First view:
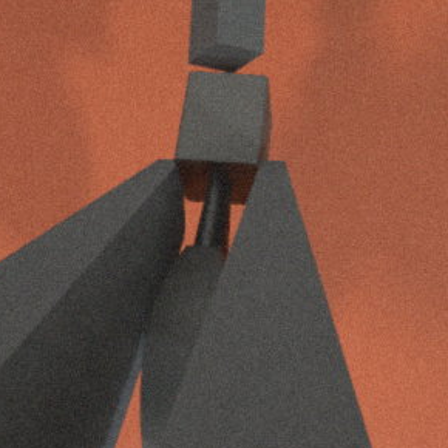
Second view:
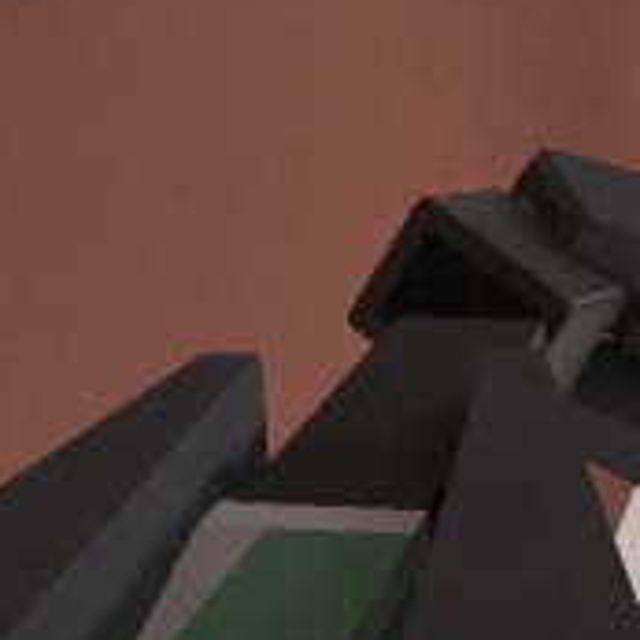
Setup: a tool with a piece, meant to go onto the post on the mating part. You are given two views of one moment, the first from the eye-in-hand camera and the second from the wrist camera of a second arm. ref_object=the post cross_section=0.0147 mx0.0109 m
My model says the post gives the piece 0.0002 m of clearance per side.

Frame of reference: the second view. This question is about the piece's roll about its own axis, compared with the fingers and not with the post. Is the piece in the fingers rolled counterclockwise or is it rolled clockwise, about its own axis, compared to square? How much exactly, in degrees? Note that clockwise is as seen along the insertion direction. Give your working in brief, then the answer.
Across its leading end, its midline runs from (381, 257) to (534, 371)
Square in the fingers, that would run from (381, 256) to (534, 372)
So it's rolled about 0°
So: 0 degrees
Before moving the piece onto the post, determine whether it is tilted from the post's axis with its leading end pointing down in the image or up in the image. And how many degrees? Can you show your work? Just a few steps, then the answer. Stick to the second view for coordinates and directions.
Leading end at (457, 313)
30 mm back along its center line: (553, 285)
If it were straight, that would be at (513, 242)
The difference has a component of 39.9 px down in the image
At about 8.1 px/mm, that's 39.9 / 8.1 = 4.9 mm
Its tail end leans asin(4.9 / 30) = 9° that way, so its leading end points up in the image
So: 9 degrees up
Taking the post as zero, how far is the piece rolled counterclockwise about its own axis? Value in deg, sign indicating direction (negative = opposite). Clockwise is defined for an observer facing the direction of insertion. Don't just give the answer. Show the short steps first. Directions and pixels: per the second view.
Across its leading end, its midline runs from (381, 257) to (534, 371)
Matched to the post, that would run from (367, 307) to (550, 320)
So it's rolled about 32° counterclockwise
So: 32
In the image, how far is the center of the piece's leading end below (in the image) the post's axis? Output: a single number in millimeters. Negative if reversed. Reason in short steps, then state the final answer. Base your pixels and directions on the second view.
Leading end at (457, 313), post at (473, 370)
Gap along the axis ≈ 7.3 mm
Pushed straight on, it lands at (440, 334)
Its miss has a component of 34.3 px up in the image
Scale that way ≈ 9.53 px/mm
Offset = 34.3 / 9.53 = 3.6 mm
So: -3.6
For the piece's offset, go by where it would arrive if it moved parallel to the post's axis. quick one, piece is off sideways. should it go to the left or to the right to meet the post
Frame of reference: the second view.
to the right
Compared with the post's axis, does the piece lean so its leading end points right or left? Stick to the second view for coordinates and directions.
Left
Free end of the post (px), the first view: (225, 58)
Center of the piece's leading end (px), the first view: (232, 98)
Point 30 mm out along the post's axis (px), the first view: (218, 196)
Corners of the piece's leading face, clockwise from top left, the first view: (188, 69), (268, 74), (272, 124), (200, 119)
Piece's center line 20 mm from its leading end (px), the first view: (220, 181)
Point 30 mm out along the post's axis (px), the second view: (529, 289)
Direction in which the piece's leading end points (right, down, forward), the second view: [-0.30, 0.07, -0.95]
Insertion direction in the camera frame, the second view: [-0.14, 0.24, -0.96]
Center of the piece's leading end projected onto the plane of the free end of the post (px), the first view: (233, 66)
